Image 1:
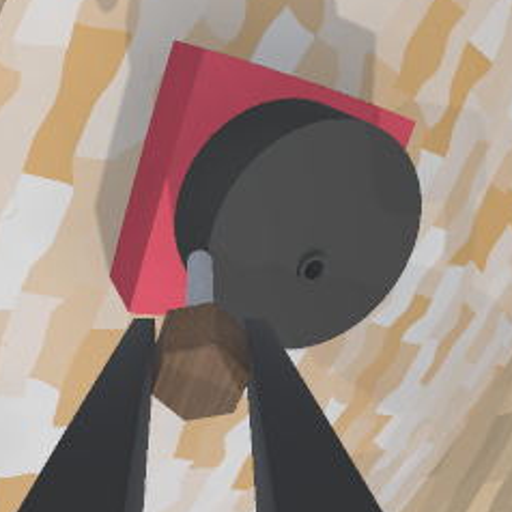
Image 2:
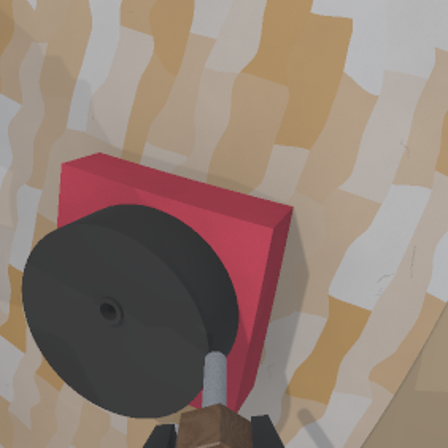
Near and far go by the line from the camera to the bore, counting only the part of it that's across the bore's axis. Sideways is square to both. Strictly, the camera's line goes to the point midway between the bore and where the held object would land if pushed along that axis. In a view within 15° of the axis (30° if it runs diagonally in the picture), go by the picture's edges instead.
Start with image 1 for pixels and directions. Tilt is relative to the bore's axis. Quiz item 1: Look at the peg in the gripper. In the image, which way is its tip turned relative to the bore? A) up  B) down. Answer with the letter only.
A
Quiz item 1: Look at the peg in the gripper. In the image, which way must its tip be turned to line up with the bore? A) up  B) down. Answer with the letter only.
B
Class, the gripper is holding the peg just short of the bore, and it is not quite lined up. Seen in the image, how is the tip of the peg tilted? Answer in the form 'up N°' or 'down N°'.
up 15°
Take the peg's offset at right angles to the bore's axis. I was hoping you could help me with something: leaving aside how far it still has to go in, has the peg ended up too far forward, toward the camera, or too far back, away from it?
forward
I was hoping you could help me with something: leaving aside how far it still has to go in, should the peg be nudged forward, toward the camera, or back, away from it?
back
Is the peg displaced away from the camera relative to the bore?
No
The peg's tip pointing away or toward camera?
away
